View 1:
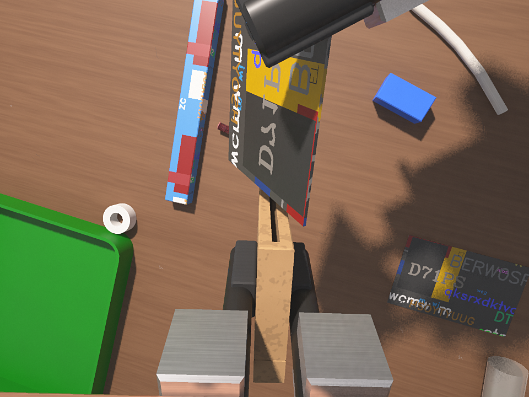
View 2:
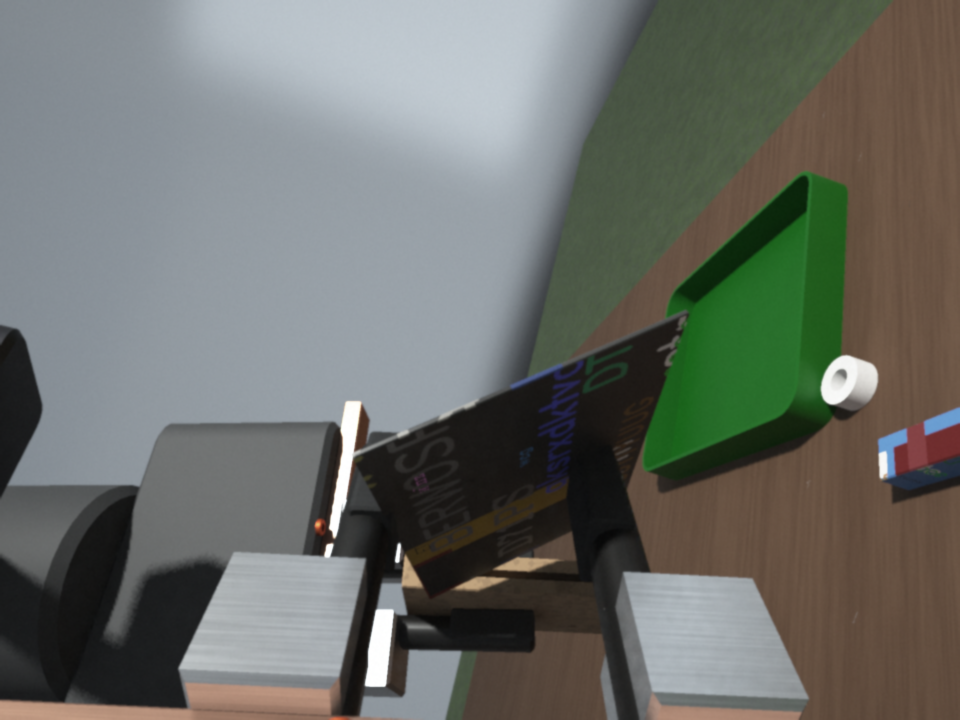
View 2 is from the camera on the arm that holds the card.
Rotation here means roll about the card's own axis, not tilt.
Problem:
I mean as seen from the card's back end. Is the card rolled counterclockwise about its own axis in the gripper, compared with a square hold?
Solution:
Yes
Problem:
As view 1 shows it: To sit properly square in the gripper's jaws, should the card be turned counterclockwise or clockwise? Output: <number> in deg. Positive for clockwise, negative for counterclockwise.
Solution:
27
